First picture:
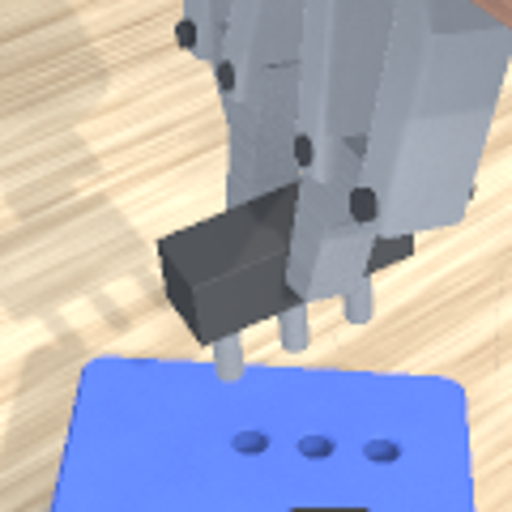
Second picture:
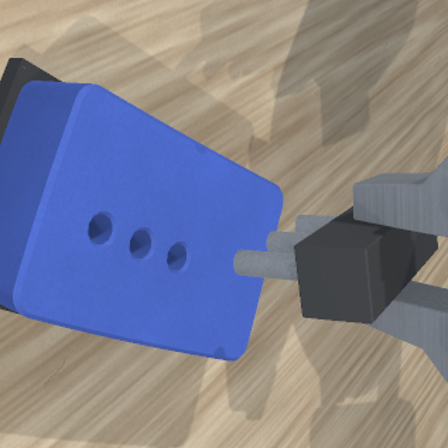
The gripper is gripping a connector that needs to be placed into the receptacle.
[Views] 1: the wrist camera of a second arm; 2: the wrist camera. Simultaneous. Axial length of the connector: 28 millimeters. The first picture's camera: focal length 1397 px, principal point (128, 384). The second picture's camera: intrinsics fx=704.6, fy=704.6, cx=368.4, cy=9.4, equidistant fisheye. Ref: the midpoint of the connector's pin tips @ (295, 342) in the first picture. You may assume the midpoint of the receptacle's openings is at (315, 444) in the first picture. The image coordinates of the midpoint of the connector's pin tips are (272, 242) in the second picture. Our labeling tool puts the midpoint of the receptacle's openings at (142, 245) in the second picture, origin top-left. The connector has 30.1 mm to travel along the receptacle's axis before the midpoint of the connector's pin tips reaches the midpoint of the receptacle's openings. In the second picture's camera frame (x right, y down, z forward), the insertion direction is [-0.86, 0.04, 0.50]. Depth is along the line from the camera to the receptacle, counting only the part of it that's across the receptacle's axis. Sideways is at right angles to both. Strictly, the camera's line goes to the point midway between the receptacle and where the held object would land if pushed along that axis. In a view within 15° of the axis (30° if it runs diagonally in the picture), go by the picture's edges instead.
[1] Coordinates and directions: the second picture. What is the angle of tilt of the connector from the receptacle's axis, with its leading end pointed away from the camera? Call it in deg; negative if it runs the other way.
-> -7
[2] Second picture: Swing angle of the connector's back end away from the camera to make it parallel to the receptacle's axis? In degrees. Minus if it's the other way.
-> -7
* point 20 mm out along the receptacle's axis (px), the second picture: (209, 262)
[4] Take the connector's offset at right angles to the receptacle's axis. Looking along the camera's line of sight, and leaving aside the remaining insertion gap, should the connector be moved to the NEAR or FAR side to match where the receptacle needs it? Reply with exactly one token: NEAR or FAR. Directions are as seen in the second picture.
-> NEAR
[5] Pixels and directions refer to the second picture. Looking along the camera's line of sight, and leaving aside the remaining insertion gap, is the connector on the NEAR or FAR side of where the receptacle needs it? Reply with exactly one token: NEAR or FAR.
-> FAR
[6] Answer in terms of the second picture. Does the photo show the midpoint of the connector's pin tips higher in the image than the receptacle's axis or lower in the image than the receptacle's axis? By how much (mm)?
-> 6.4 mm higher
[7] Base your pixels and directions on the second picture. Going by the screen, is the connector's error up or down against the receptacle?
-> The error is up on the screen.
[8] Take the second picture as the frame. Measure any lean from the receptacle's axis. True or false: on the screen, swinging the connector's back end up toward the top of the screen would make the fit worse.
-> True
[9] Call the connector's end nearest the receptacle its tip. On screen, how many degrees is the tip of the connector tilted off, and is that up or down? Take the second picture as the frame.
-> 6°, down
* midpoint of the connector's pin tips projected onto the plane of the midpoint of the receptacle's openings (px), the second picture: (166, 221)
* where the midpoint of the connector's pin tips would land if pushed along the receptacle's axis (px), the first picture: (286, 469)
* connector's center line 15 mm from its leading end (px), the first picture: (289, 278)
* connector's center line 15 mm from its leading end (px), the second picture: (342, 247)
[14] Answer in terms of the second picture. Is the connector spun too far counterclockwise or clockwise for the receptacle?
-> Counterclockwise
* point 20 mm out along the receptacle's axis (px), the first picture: (322, 362)
